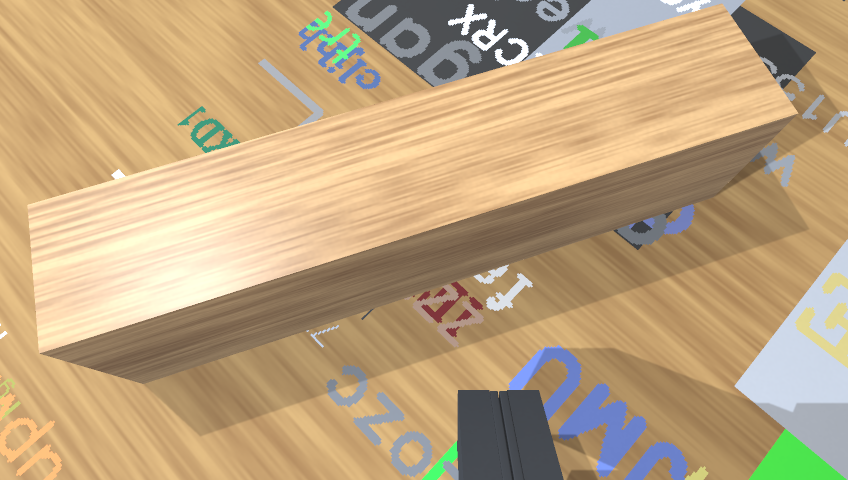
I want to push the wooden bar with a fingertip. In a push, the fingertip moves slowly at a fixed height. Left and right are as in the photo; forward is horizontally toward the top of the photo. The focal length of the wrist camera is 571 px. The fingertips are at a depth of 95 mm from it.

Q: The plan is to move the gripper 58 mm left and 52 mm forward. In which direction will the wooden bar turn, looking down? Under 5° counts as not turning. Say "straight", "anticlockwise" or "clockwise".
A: clockwise
